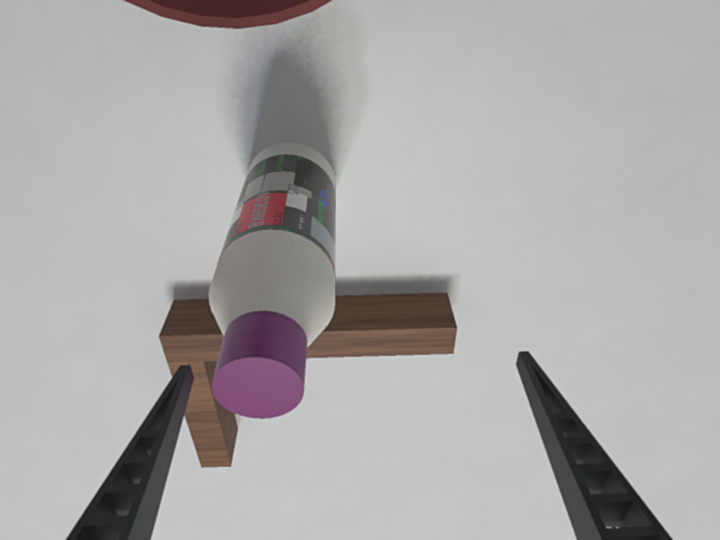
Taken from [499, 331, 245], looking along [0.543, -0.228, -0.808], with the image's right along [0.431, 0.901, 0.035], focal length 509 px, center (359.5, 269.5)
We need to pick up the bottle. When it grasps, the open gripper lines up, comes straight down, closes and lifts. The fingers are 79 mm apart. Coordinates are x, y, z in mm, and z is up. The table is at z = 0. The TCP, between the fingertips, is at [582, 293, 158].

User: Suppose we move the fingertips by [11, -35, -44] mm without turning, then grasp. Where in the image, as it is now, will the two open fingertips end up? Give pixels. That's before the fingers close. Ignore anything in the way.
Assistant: [158, 327] and [391, 318]

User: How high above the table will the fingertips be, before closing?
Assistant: 114 mm

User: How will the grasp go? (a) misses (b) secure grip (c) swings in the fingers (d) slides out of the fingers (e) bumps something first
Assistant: b
